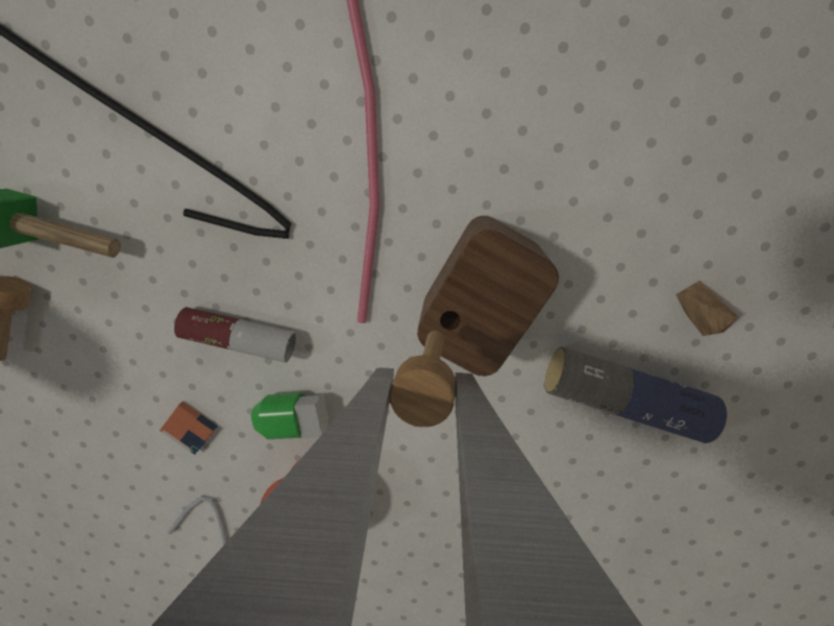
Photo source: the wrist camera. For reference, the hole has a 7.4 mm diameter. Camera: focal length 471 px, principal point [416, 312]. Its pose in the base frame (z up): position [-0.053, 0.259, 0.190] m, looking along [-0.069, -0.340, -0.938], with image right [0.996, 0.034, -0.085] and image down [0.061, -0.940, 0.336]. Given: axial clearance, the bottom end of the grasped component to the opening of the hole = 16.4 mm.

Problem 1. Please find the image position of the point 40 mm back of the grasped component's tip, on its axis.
[421, 399]

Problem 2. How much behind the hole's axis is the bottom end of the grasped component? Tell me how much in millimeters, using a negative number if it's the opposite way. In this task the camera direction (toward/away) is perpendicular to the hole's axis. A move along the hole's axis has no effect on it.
1

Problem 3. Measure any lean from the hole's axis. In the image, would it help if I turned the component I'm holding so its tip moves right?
No

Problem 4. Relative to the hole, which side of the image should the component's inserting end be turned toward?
Left

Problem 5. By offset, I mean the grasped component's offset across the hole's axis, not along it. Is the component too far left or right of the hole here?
left

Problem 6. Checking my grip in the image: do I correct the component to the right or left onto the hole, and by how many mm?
Right, 5 mm

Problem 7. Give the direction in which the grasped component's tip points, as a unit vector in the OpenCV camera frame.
[0.13, -0.33, 0.93]

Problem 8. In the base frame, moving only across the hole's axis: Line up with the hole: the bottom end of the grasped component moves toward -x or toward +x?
+x

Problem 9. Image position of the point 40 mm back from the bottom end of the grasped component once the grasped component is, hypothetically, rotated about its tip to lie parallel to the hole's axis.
[427, 400]

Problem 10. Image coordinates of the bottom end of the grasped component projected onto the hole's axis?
[449, 338]

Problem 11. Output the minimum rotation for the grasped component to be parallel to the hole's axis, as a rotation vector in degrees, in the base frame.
[0, 2, 0]

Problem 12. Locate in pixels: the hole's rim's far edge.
[449, 330]

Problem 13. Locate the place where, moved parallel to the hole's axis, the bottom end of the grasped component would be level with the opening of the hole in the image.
[437, 320]

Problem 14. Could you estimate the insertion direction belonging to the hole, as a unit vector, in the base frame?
[0.00, 0.00, -1.00]

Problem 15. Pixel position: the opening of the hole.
[450, 320]

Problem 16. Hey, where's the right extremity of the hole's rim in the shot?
[460, 321]

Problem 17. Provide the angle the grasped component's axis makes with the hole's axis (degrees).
2 deg
